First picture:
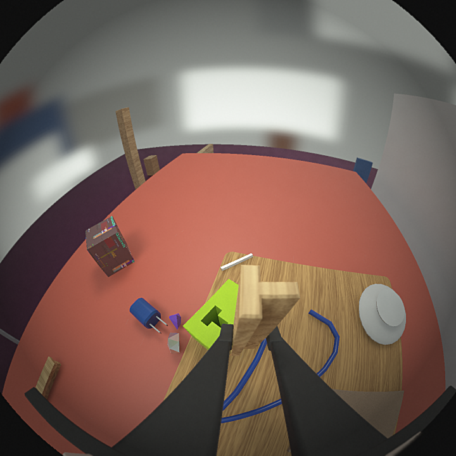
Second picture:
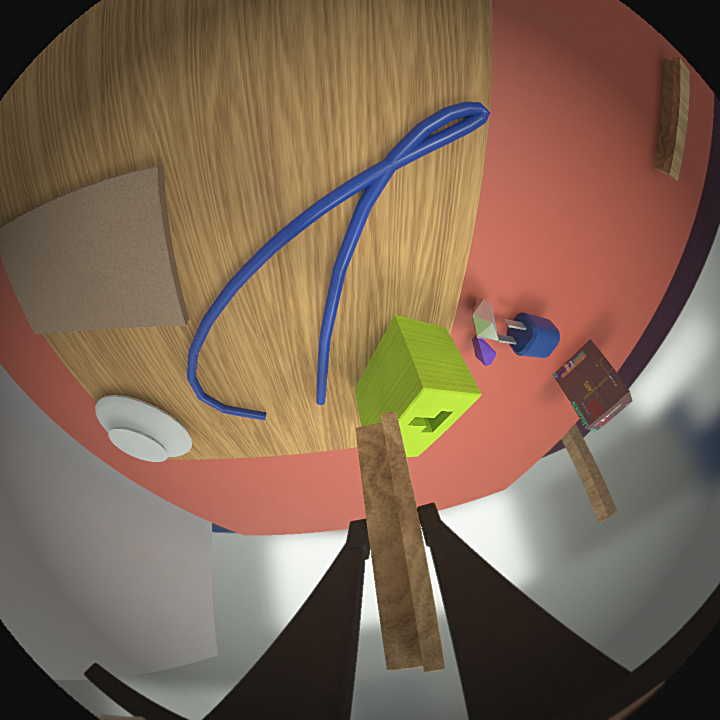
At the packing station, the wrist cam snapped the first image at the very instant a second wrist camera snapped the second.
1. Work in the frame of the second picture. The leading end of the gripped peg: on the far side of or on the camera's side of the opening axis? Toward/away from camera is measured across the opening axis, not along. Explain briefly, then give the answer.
The second picture: leading end at (377, 425), opening at (427, 422)
The first picture: leading end at (243, 345), opening at (216, 319)
Let g be the gap along the axis, d the offset away from the second picture's camera, and s the offset to the right in the second picture
s ≈ -23.4 mm
In the second picture it looks -5.6 mm out along the axis: 0.89 g + 0.46 d + 0.04 s = -5.6
In the first picture it looks -27.2 mm out along the axis: 0.33 g + 0.9 d + 0.29 s = -27.2
Solving: g = 8.0 mm, d = -25.6 mm
So: Camera's side

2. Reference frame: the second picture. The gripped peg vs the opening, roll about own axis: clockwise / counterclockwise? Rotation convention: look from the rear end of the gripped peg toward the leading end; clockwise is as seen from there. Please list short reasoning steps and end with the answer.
Across its leading end, its midline runs from (358, 429) to (396, 421)
Matched to the opening, that would run from (359, 423) to (394, 426)
So it's rolled about 34° counterclockwise
So: Counterclockwise

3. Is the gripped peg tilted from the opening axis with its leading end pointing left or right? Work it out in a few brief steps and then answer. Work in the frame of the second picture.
Leading end at (377, 425)
50 mm back along its center line: (396, 540)
If it were straight, that would be at (402, 539)
The difference has a component of 5.9 px left
At about 2.78 px/mm, that's 5.9 / 2.78 = 2.1 mm
Its rear end leans asin(2.1 / 50) = 2° that way, so its leading end points right
So: Right
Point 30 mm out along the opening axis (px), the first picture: (213, 307)
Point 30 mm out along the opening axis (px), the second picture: (444, 473)
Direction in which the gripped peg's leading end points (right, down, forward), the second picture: [-0.11, -0.72, 0.69]
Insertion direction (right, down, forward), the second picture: [-0.15, -0.71, 0.69]
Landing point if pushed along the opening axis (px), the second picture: (374, 410)
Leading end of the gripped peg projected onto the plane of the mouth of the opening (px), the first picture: (242, 347)

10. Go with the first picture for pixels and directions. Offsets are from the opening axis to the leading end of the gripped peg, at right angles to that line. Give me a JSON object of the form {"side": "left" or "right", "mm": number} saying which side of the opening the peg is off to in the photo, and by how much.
{"side": "right", "mm": 22.4}

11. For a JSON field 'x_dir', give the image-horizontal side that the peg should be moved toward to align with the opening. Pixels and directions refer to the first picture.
left
